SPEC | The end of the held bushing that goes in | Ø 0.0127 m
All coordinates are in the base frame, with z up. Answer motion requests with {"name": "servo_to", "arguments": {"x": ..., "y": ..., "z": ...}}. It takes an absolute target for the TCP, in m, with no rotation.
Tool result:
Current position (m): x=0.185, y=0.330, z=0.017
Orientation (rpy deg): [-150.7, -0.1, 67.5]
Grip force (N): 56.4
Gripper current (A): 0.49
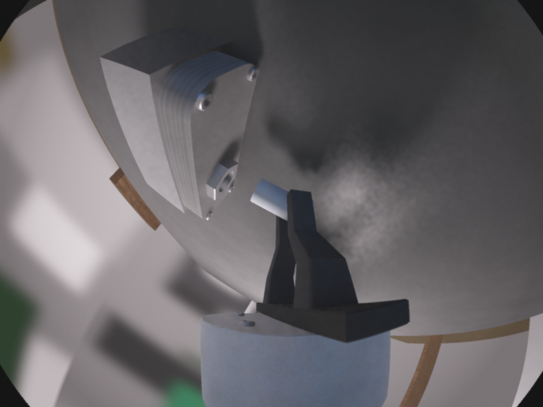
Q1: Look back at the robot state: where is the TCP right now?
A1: x=0.185, y=0.330, z=0.017
